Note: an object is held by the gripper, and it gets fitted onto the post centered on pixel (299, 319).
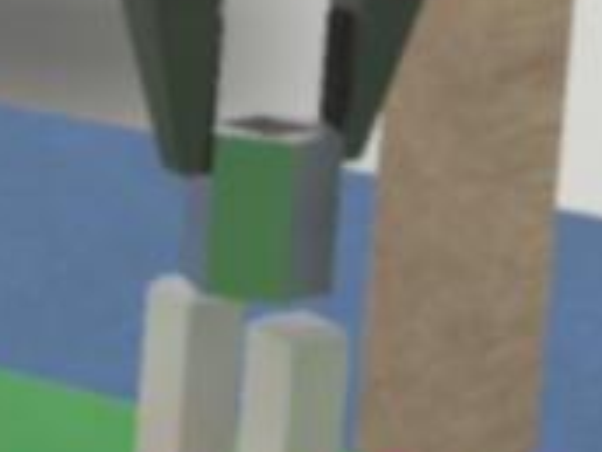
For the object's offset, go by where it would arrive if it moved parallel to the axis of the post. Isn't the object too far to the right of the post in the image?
No
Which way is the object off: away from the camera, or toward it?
toward
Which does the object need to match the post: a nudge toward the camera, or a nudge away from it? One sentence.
It needs a nudge away from the camera.
